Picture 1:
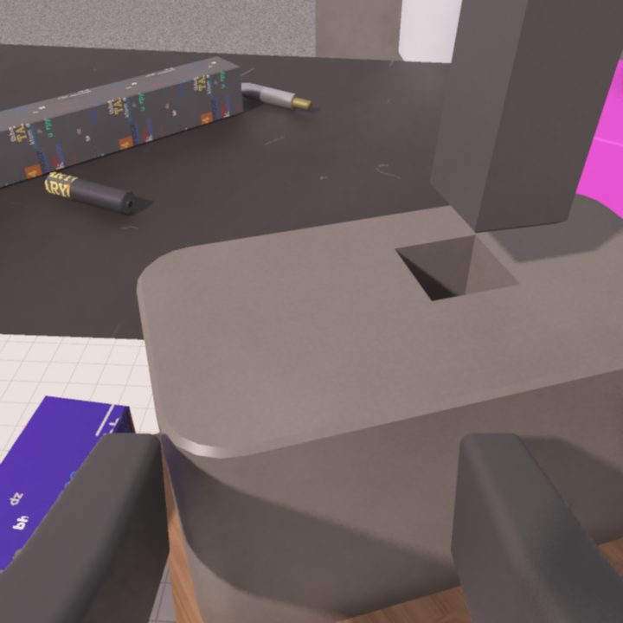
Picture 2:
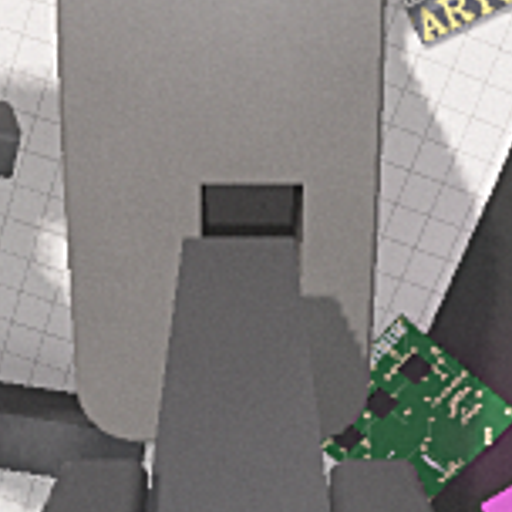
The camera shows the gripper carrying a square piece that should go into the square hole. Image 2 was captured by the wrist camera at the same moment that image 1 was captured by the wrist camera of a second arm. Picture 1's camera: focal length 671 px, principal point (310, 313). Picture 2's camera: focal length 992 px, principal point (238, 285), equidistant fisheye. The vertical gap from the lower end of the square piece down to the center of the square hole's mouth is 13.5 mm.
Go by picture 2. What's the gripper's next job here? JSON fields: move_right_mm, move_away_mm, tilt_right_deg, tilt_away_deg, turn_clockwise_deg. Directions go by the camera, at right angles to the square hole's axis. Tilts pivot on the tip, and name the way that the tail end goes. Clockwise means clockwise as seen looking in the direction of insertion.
{"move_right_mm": 2.4, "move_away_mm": -4.7, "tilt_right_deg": 0, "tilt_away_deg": -3, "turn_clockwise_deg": 0}
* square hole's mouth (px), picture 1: (455, 265)
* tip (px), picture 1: (494, 206)
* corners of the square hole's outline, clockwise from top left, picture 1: (394, 248), (475, 234), (520, 284), (431, 301)
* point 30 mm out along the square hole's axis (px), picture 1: (478, 117)
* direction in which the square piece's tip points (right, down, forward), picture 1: [-0.05, 0.79, 0.61]
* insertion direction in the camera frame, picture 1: [0.00, 0.78, 0.63]
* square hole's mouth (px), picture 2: (251, 232)
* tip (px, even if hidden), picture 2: (238, 285)
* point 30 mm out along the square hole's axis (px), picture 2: (253, 295)
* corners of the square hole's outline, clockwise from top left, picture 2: (199, 182), (303, 183), (301, 280), (200, 280)
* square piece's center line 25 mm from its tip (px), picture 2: (238, 357)
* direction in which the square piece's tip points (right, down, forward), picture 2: [0.00, -0.41, 0.91]
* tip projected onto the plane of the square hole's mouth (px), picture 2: (238, 257)
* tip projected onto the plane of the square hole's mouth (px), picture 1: (482, 268)
